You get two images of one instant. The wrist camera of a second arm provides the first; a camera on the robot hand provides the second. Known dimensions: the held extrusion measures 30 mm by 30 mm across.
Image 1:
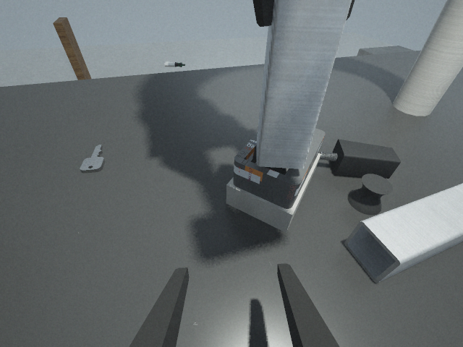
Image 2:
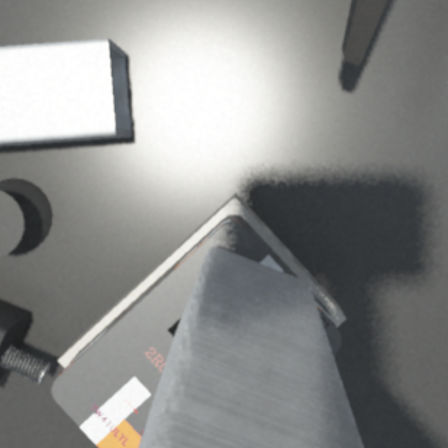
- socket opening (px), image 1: (272, 154)
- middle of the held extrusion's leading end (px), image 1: (278, 154)
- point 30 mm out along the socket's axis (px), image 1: (279, 117)
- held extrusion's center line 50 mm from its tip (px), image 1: (292, 77)
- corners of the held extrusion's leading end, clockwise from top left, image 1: (256, 141), (297, 143), (304, 169), (256, 166)
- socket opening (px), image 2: (242, 333)
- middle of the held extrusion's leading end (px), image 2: (241, 313)
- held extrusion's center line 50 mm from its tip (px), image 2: (238, 397)
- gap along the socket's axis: 6.3 mm
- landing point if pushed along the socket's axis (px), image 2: (241, 308)
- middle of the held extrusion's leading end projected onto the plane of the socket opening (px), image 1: (277, 161)

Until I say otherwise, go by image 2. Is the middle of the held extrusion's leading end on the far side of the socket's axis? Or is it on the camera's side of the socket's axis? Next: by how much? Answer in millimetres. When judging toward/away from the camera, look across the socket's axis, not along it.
camera's side, 7.4 mm

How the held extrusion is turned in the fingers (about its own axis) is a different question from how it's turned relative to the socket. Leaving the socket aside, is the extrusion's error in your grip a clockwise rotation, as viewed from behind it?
Yes

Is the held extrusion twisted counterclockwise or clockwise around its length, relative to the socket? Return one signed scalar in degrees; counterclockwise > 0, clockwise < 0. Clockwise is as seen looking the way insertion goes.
26.0

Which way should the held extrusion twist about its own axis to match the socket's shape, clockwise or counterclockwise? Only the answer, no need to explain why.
clockwise

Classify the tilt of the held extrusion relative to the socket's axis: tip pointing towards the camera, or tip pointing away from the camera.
towards

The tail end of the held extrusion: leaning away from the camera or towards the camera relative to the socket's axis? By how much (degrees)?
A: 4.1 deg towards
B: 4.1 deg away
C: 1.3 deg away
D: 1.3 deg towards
B
